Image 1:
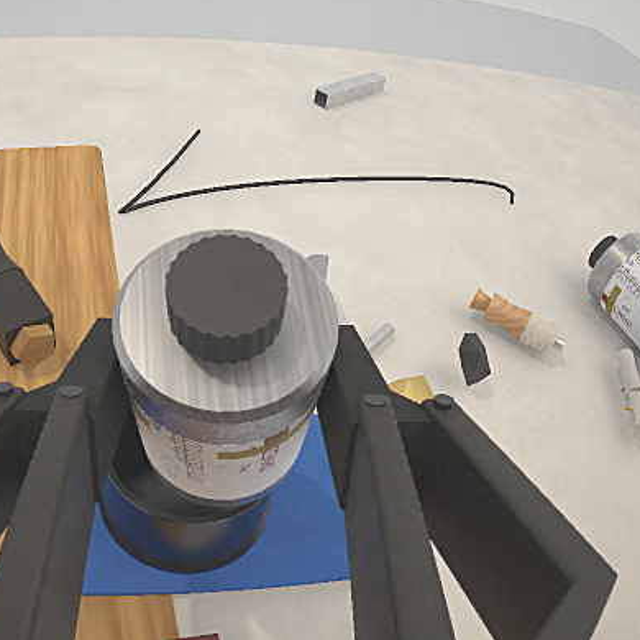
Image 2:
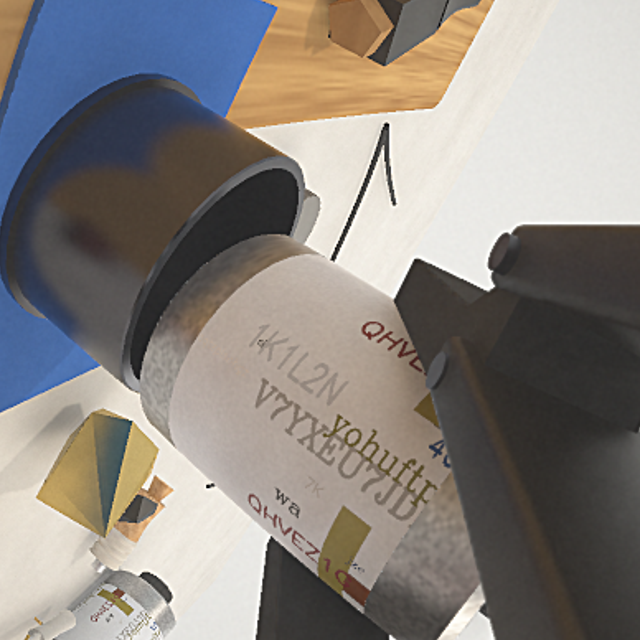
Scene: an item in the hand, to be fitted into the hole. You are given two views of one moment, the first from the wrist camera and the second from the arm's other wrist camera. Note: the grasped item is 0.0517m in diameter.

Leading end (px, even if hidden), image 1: (222, 433)
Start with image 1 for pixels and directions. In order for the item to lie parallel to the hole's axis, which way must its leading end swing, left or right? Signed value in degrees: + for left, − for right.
+4
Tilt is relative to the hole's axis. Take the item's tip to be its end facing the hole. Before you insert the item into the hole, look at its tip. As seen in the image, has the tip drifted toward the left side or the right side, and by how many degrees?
The right side, 4 degrees
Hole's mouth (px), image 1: (191, 443)
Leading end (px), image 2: (229, 336)
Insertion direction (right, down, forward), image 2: [-0.80, -0.56, 0.20]
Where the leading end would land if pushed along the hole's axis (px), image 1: (219, 446)
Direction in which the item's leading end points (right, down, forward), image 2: [-0.73, -0.50, 0.46]
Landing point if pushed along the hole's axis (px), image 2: (201, 316)
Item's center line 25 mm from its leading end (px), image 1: (223, 403)
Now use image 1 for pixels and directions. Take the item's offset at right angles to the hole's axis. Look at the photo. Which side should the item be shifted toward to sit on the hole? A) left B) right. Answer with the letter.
A
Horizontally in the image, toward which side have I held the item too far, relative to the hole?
The right.
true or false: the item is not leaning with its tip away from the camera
false
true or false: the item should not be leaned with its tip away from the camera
true
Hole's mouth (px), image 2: (220, 281)
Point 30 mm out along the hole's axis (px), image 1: (200, 388)
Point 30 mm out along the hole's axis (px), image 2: (331, 359)
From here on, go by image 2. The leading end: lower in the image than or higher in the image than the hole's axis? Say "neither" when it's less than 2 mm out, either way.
Lower
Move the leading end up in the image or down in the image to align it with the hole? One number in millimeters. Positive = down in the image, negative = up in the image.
-8.8
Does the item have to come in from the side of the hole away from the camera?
Yes
